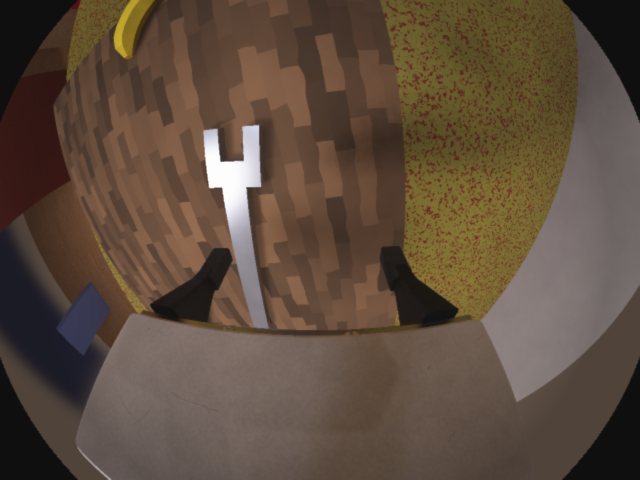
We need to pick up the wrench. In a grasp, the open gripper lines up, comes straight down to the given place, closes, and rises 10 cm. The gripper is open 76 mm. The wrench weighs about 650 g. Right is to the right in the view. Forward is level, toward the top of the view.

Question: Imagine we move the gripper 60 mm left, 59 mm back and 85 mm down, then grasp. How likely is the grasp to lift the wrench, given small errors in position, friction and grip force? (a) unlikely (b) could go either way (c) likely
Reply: c

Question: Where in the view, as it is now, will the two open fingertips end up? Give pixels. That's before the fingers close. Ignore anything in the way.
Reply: (220, 248) and (290, 248)
